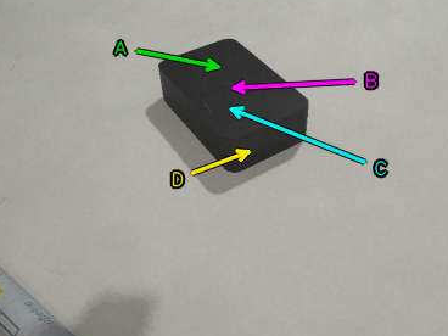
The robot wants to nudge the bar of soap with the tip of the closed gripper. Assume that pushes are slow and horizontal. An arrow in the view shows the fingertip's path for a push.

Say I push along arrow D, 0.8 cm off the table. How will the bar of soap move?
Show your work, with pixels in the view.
The push goes from (192, 172) to (248, 152).
In the view, it goes mostly right.
The center of mass is at (231, 99). Projected to the push's height, it's at (231, 104).
The push's line passes below the center of mass.
Pushing right, below the center of mass, turns it counterclockwise.
Answer: It slides, and turns counterclockwise by about 20° (seen from above).
